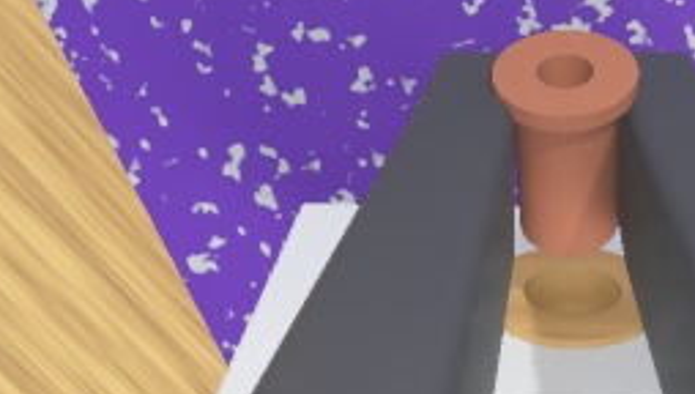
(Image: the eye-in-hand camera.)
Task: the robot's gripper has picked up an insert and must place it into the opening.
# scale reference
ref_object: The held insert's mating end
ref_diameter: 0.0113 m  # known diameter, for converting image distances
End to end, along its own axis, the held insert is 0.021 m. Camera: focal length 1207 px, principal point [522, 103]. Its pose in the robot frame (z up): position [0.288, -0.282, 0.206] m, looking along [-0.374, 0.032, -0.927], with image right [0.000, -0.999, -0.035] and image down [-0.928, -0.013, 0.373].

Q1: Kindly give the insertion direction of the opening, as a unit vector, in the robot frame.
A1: [-1.00, 0.00, 0.00]
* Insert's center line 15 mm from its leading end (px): [566, 119]
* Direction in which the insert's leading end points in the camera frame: [0.04, 0.79, 0.61]
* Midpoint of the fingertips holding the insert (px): [564, 126]
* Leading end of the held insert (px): [569, 221]
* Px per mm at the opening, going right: 8.2
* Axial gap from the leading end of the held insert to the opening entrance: 0.011 m
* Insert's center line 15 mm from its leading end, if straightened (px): [571, 99]
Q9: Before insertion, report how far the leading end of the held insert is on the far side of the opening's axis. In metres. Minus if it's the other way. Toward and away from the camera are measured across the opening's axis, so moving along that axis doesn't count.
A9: -0.004
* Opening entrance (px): [572, 290]
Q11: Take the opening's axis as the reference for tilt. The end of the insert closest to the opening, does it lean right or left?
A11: It leans right.
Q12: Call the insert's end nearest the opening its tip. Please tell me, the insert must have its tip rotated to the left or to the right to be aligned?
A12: To the left.
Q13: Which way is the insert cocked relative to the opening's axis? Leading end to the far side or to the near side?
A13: Far side
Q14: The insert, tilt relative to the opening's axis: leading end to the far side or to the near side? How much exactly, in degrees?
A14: 16 deg to the far side
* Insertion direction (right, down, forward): [0.00, 0.93, 0.37]
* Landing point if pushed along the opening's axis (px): [567, 306]
